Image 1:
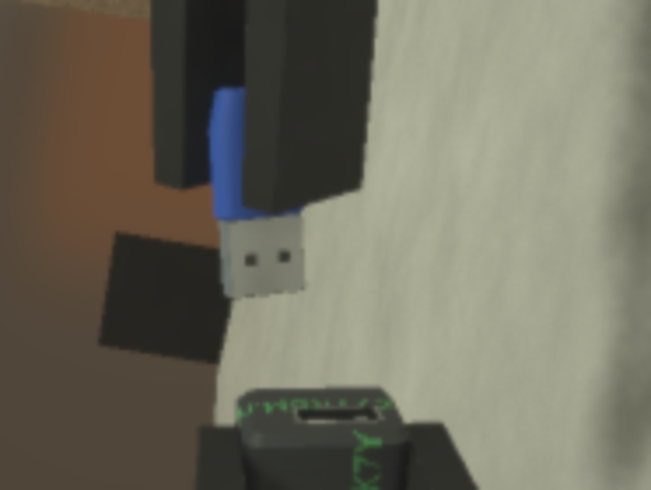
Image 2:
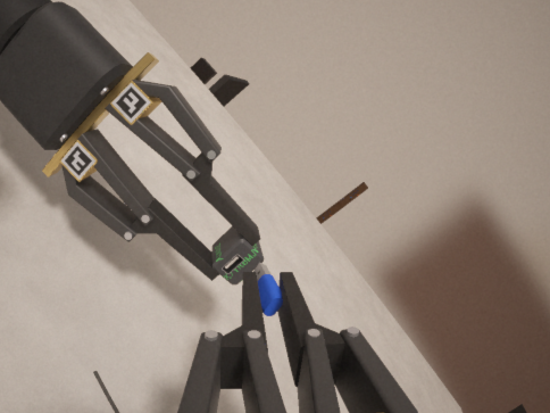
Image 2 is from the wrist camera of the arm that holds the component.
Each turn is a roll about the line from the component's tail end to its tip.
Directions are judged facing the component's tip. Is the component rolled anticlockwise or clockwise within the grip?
Anticlockwise
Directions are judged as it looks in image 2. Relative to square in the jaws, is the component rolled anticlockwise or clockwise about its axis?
Clockwise
